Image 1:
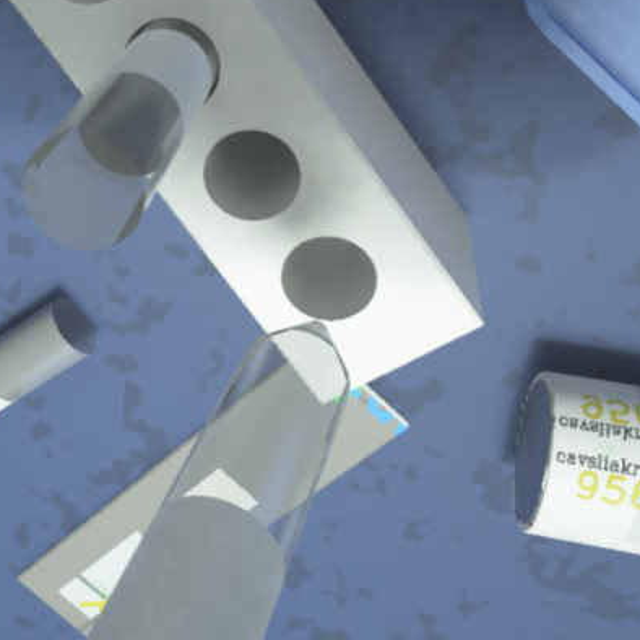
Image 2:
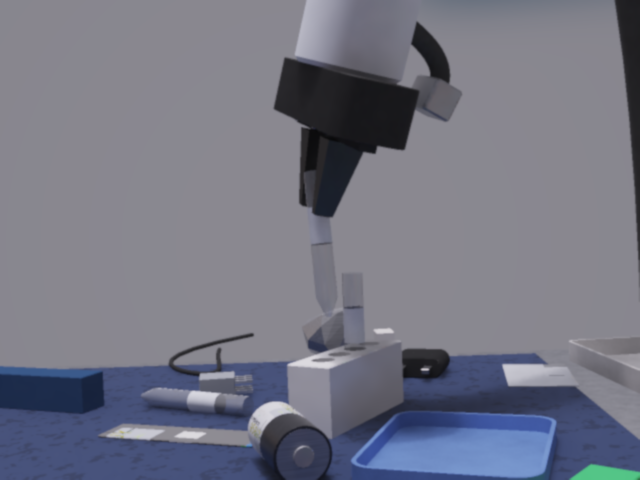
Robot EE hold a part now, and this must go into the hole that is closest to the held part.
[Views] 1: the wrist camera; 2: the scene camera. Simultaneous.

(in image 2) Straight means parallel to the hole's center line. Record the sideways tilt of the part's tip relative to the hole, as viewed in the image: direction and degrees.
Right, 3°
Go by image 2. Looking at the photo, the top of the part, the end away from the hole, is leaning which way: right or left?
left
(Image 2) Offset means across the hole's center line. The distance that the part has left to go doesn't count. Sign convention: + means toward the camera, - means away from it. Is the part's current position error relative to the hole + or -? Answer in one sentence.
The error is -.
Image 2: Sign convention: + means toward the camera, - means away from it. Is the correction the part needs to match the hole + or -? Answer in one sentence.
The correction is +.
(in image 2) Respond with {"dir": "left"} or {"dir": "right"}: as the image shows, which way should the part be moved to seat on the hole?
{"dir": "left"}
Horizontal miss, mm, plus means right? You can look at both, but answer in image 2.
5.1 mm
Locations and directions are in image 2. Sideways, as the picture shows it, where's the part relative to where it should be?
Too far right
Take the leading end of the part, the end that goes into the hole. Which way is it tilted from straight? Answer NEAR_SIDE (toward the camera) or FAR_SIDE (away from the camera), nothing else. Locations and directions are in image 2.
NEAR_SIDE
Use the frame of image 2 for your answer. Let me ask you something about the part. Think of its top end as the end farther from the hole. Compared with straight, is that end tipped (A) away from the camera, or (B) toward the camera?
A
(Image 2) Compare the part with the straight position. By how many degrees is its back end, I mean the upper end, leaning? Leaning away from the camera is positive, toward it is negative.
+8°
